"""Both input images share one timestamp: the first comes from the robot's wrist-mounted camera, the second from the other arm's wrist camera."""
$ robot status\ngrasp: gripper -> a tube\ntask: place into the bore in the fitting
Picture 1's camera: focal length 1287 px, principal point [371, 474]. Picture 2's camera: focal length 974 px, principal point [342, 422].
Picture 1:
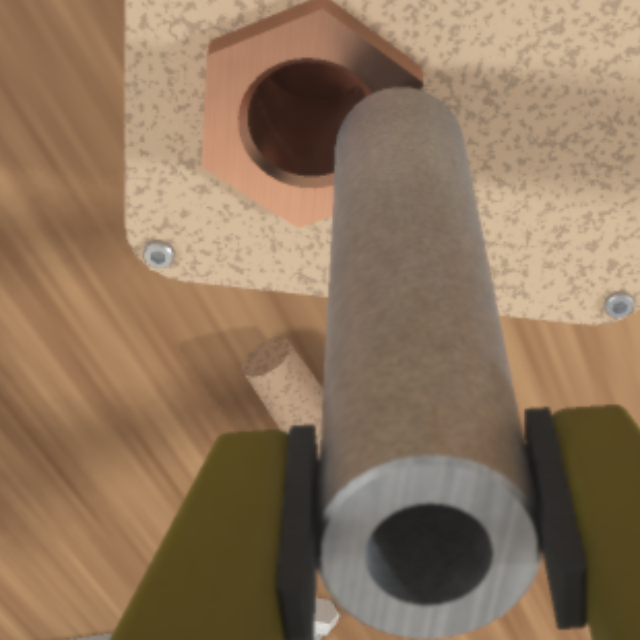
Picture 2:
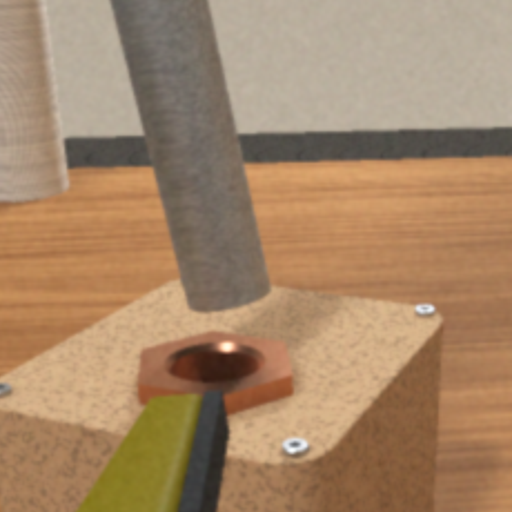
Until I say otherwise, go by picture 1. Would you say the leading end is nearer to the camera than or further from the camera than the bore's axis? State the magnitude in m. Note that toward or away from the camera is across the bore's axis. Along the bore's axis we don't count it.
0.001 m nearer
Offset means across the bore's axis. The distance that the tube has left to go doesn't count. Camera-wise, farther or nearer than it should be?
Nearer
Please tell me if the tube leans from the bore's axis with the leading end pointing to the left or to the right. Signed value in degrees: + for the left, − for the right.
0
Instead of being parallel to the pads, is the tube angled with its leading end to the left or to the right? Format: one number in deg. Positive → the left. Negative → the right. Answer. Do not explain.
0
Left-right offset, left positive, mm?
-13 mm
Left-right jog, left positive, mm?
13 mm
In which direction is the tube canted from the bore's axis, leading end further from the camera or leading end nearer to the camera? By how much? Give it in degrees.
11° further
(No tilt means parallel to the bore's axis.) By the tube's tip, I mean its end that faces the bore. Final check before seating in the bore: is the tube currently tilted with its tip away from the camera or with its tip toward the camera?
It is tilted with its tip 11° away from the camera.
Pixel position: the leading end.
[400, 152]
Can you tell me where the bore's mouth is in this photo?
[309, 125]
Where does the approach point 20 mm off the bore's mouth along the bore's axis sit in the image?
[304, 200]
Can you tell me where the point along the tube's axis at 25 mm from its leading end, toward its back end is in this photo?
[405, 221]
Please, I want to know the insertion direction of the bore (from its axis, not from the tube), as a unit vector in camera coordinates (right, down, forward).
[0.00, -0.69, 0.72]
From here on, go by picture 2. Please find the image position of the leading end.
[229, 297]
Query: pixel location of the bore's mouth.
[214, 361]
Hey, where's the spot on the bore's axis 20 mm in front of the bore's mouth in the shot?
[208, 267]
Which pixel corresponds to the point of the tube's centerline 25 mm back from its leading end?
[201, 180]
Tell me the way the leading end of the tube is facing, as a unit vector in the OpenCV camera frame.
[0.18, 0.90, 0.40]
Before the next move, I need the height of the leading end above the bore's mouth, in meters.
0.009
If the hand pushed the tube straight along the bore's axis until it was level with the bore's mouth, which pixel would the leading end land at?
[232, 338]
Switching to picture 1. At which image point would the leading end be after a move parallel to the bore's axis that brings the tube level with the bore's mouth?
[399, 119]
